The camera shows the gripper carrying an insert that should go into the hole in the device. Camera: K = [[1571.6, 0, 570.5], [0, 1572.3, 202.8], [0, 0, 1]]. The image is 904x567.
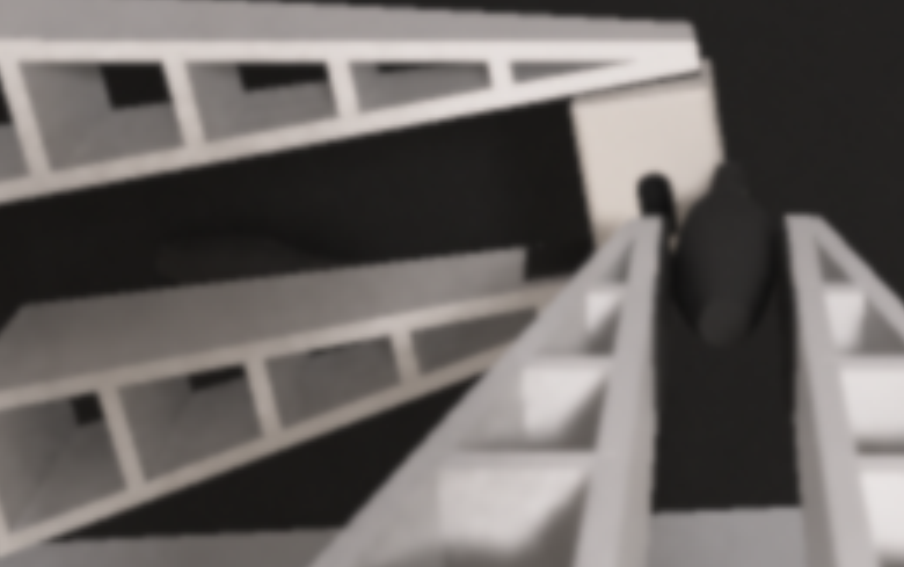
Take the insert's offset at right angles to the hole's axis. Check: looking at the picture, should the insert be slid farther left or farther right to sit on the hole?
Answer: Farther left
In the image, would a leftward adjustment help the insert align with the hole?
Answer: Yes
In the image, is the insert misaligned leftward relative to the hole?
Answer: No
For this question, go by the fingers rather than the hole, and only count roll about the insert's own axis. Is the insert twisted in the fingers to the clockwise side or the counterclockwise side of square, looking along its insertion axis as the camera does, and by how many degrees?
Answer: the clockwise side, 17 degrees
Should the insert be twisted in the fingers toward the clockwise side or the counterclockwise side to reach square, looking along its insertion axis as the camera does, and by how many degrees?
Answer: the counterclockwise side, 17 degrees
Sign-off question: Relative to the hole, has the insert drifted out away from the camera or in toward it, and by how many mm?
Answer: In toward the camera, 4 mm
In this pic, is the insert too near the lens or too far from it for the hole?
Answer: Too near
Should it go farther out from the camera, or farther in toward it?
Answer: Farther out from the camera, 4 mm.
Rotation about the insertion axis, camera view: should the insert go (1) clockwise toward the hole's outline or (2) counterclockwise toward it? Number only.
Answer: 2
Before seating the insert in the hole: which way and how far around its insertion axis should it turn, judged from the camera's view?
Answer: counterclockwise 24°
